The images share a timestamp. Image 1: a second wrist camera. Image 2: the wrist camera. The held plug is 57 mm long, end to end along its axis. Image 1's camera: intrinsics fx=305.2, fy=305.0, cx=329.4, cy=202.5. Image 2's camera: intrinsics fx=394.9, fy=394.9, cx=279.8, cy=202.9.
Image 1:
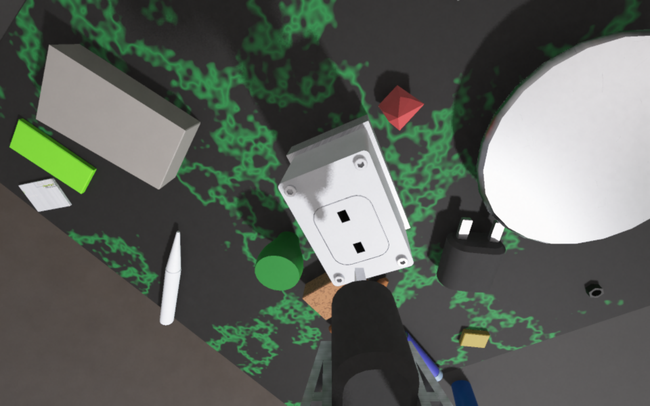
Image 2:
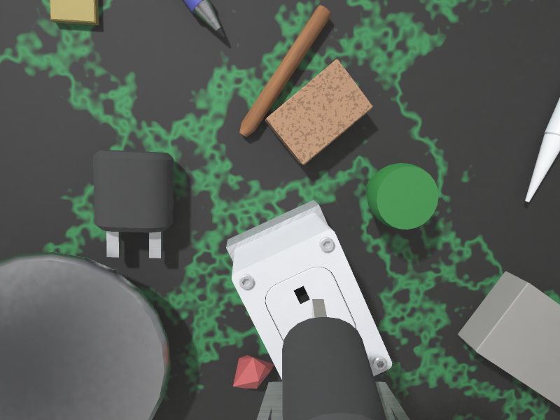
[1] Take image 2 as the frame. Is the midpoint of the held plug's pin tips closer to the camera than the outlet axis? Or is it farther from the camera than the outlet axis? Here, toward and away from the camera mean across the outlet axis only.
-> Closer

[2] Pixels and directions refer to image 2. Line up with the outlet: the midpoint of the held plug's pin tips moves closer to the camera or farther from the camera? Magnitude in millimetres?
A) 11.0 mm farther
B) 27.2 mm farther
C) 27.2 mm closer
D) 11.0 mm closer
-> A

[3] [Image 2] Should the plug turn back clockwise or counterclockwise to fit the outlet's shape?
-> counterclockwise

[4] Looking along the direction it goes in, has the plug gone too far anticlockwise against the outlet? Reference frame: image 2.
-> No

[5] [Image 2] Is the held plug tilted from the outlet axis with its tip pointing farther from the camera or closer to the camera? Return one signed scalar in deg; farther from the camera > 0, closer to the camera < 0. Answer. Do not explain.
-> -8

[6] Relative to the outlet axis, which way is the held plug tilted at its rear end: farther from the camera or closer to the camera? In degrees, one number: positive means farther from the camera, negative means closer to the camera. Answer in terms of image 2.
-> 8

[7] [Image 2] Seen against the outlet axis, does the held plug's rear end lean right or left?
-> Left

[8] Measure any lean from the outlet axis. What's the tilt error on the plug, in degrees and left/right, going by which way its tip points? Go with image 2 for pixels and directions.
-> 8° right
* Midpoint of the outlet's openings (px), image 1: (351, 232)
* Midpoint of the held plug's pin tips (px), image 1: (358, 293)
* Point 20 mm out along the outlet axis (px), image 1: (350, 255)
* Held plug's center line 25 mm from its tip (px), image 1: (363, 333)
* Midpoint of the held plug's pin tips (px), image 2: (316, 332)
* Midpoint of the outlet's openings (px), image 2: (311, 315)
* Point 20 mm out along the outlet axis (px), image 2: (319, 337)
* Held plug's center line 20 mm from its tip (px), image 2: (322, 372)
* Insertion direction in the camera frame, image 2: [-0.08, -0.16, 0.98]
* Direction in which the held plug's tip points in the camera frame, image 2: [0.00, -0.32, 0.95]
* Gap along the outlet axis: 35.2 mm
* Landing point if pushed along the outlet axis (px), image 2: (302, 294)
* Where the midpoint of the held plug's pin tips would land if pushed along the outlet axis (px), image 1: (358, 247)
